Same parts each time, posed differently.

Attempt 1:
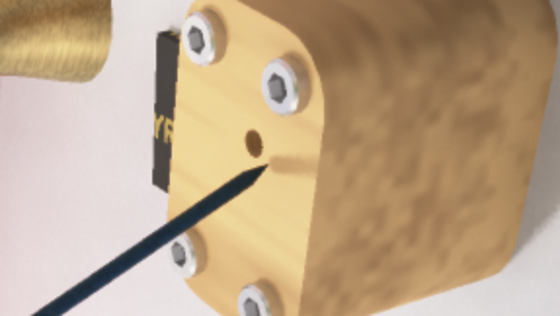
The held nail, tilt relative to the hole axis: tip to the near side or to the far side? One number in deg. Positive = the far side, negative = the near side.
-3.8
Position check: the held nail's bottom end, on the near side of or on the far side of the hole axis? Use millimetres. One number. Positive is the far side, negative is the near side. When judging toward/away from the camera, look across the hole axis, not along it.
-2
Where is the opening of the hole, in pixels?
(253, 143)
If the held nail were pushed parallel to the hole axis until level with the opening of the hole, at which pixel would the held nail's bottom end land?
(269, 164)

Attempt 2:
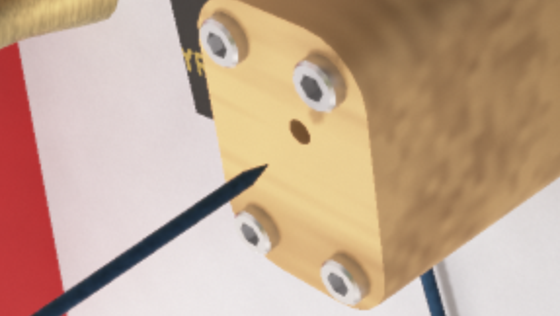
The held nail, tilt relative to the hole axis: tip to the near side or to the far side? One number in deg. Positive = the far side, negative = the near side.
0.0
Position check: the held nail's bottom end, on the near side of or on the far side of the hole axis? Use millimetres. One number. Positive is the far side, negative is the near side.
-1
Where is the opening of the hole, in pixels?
(299, 132)
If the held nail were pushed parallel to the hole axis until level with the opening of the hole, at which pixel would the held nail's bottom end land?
(307, 137)
